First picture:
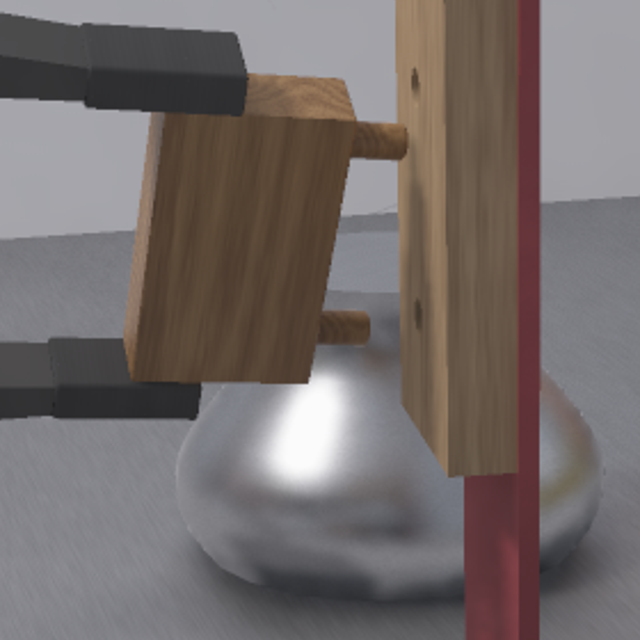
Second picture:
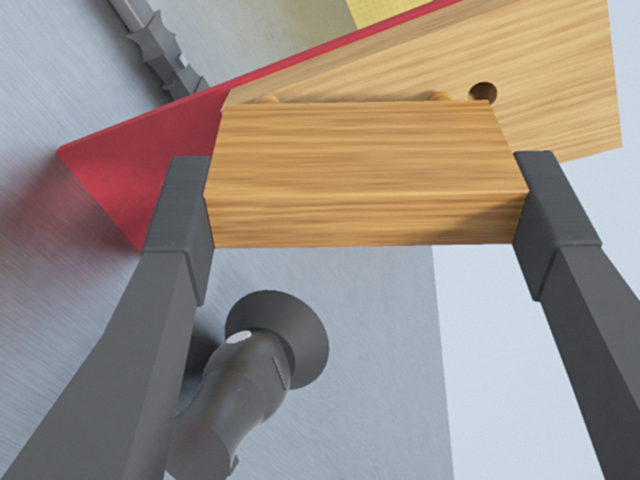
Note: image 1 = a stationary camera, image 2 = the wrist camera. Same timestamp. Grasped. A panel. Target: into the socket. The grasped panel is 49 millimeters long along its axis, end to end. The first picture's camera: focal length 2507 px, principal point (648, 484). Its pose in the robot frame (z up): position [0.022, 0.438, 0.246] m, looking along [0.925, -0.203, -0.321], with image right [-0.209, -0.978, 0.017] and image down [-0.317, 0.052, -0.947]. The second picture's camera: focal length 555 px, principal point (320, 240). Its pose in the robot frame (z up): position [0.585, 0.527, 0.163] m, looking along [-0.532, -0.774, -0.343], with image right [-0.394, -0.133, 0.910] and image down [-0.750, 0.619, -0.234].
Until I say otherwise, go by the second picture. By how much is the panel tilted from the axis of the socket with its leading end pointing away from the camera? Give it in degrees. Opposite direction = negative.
-1
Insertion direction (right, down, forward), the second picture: [0.11, -0.67, 0.74]

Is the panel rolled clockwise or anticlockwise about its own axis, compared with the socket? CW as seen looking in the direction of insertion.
Clockwise
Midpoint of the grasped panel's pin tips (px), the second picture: (353, 103)

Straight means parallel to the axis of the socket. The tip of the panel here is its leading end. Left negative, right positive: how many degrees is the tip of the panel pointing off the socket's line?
-6°

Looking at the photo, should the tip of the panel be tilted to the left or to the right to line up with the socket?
To the right.
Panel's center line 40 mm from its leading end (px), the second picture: (361, 194)

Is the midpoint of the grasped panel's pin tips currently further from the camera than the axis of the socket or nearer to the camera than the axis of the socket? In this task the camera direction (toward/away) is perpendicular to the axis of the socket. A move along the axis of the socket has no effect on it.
Nearer

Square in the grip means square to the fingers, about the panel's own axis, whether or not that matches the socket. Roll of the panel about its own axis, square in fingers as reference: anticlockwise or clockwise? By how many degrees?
0°
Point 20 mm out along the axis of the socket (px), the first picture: (317, 208)
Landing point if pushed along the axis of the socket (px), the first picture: (406, 236)
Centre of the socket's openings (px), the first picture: (417, 203)
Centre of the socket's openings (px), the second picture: (400, 121)
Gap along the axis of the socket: 4.5 mm
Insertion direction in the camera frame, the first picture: [0.96, -0.07, 0.26]
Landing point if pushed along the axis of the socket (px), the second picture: (354, 96)

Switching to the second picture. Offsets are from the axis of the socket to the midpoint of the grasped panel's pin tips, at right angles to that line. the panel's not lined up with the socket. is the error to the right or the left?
to the left

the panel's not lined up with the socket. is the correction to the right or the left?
to the right
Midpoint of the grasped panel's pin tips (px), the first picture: (385, 237)
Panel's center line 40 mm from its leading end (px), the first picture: (190, 231)

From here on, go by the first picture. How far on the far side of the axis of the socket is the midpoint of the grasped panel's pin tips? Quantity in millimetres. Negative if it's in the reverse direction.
13.9

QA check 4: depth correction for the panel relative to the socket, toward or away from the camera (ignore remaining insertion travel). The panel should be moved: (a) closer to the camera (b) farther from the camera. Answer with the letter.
a
